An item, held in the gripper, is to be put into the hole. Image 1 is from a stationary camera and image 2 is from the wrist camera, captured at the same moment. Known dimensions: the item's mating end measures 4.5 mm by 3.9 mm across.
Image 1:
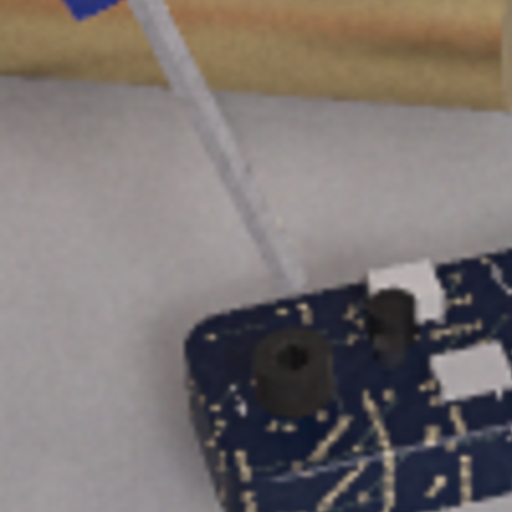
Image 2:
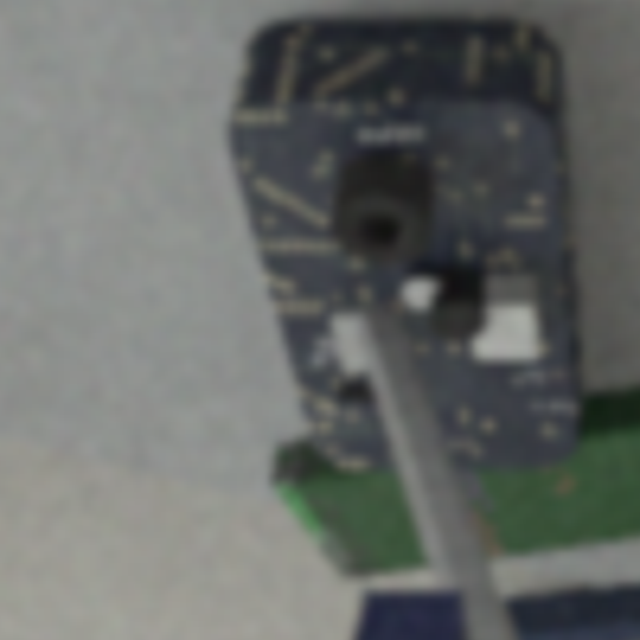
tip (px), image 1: (294, 287)
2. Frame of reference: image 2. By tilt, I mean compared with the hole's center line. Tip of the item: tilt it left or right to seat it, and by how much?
Right by 13°
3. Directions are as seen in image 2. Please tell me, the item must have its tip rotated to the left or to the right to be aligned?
To the right.
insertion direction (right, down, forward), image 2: [0.01, -0.81, 0.59]
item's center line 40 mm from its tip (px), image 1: (164, 37)
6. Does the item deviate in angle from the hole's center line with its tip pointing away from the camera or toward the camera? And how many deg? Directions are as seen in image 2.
away, 22 degrees
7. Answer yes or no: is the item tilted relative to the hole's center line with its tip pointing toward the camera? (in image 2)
no
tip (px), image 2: (376, 322)
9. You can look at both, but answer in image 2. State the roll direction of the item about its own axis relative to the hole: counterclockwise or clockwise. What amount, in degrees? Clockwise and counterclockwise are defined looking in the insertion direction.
Unclear from this view: somewhere between 10 degrees clockwise and 25 degrees counterclockwise. I'd look again from closer, or from another side.
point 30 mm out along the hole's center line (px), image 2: (349, 471)
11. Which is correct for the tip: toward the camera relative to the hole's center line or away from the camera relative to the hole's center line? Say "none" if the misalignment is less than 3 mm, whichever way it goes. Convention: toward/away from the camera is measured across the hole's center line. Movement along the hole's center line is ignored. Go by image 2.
none
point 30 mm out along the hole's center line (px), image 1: (280, 181)
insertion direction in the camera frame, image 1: [0.01, 0.84, 0.54]
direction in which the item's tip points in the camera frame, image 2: [-0.29, -0.55, 0.78]
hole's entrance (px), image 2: (380, 232)
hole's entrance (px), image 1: (292, 354)
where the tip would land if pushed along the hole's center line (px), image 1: (298, 350)
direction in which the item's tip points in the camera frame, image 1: [0.39, 0.86, 0.33]
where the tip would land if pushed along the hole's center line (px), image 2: (387, 239)
